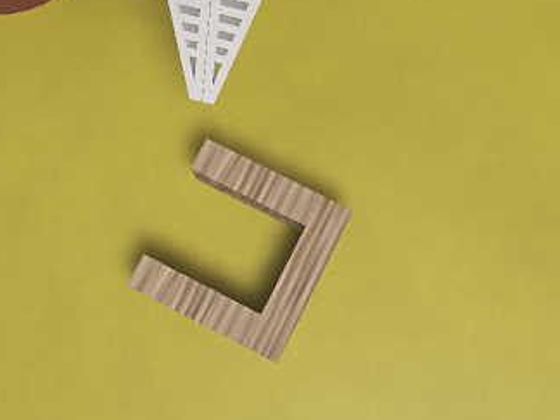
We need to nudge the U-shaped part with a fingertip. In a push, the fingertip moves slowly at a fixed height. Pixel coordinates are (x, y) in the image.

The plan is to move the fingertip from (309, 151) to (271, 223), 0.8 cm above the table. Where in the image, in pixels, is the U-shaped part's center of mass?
(255, 257)

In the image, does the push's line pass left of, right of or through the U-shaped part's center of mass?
Through it

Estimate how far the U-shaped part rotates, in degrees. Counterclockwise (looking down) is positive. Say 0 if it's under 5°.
0
